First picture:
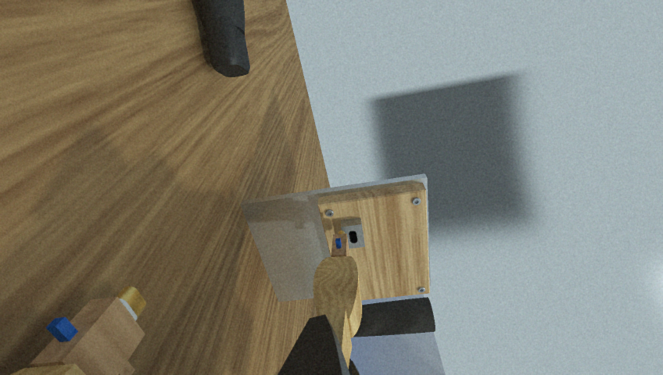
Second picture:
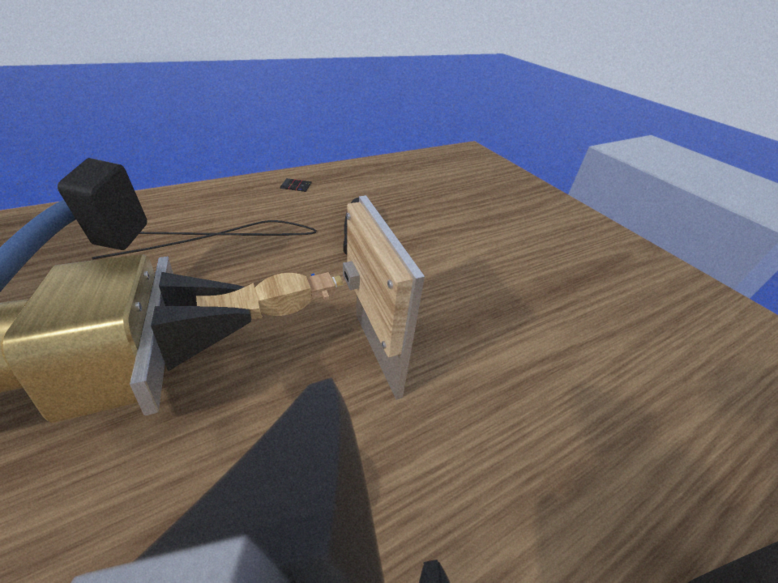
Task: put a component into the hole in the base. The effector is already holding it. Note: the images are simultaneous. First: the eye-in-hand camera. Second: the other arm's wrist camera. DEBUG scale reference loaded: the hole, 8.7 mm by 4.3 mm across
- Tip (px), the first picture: (342, 236)
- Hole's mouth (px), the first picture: (353, 237)
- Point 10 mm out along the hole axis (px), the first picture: (353, 249)
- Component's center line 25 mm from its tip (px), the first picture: (339, 271)
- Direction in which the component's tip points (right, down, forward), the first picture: [0.06, -0.50, 0.87]
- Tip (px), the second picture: (341, 280)
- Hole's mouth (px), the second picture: (346, 276)
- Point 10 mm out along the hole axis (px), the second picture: (331, 279)
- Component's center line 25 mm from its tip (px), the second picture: (303, 289)
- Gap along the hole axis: 2.6 mm
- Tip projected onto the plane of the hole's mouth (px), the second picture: (344, 279)
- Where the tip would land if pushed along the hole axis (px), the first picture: (342, 233)

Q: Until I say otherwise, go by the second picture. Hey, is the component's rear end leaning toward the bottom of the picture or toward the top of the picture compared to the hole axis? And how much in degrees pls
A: 2° down

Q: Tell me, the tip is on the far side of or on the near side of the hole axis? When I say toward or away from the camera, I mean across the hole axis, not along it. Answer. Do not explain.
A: Far side

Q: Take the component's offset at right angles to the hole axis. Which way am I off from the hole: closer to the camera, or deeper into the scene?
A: Deeper into the scene.
